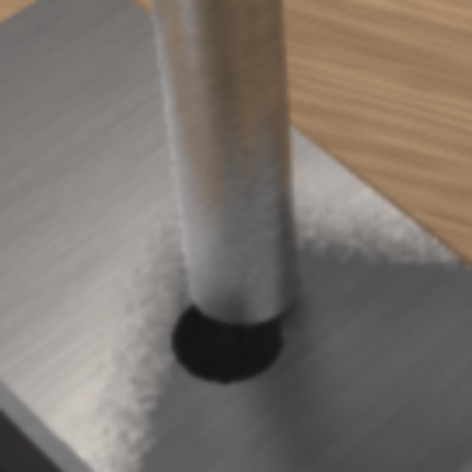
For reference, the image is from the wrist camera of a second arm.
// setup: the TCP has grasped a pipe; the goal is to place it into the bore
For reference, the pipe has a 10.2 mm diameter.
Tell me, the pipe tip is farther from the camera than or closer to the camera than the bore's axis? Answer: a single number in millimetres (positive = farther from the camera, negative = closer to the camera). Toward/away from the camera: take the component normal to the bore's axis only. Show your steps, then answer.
Lower end at [244, 283], bore at [228, 336]
Gap along the axis ≈ 0.7 mm
Pushed straight in, it lands at [245, 287]
Its miss has a component of 45.3 px farther from the camera
Scale that way ≈ 8.76 px/mm
Offset = 45.3 / 8.76 = 5.2 mm
=> 5.2
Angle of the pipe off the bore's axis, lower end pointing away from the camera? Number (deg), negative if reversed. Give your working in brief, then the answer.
Lower end at [244, 283]
20 mm back along its center line: [228, 116]
If it were straight, that would be at [220, 134]
The difference has a component of 17.4 px farther from the camera
At about 8.96 px/mm, that's 17.4 / 8.96 = 1.9 mm
Its back end leans asin(1.9 / 20) = 5° that way, so its lower end points closer to the camera
=> -5
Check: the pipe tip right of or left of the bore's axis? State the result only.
right
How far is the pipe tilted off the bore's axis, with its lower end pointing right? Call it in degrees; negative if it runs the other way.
-3
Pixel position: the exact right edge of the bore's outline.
[285, 326]
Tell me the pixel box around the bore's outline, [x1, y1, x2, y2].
[171, 291, 285, 383]
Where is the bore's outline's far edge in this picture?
[221, 291]
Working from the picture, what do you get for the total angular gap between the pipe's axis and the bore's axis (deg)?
6
